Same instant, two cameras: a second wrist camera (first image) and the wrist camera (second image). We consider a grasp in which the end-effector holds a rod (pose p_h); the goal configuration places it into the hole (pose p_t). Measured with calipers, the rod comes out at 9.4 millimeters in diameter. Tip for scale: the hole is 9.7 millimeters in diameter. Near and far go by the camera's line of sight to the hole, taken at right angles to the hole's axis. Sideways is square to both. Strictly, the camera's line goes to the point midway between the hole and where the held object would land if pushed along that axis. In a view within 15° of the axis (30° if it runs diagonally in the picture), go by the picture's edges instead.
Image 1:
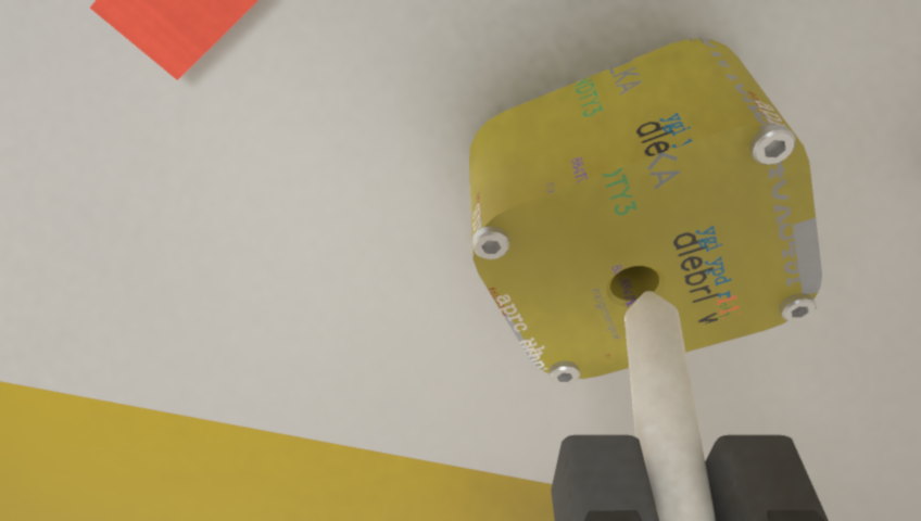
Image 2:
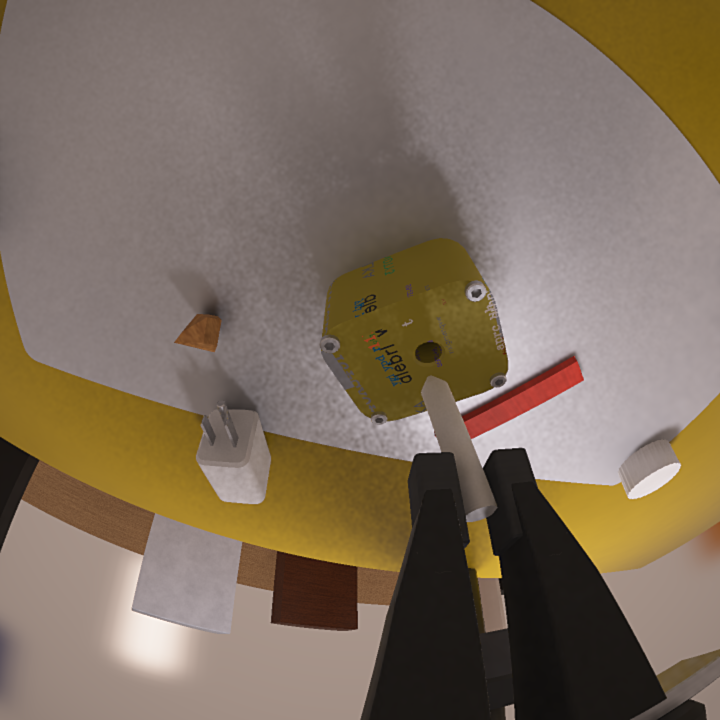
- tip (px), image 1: [648, 295]
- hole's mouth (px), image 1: [635, 286]
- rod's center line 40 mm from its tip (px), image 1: [675, 497]
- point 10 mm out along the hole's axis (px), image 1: [647, 324]
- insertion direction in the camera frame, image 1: [-0.01, -0.67, 0.74]
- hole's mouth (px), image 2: [429, 354]
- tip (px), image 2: [430, 378]
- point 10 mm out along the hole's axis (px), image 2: [433, 374]
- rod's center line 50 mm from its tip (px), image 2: [480, 512]
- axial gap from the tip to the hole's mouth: 7 mm
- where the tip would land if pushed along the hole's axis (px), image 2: [427, 364]
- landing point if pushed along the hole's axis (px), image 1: [640, 270]
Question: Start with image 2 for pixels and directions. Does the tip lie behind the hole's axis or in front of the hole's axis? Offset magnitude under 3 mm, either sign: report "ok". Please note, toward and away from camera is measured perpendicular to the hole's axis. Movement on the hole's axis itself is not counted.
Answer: behind
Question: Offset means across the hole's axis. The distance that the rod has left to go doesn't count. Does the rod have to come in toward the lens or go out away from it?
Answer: in
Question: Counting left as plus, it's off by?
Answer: 1 mm
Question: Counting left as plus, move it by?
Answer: -1 mm
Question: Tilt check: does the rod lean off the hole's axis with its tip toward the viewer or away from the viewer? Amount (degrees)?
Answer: toward, 2°
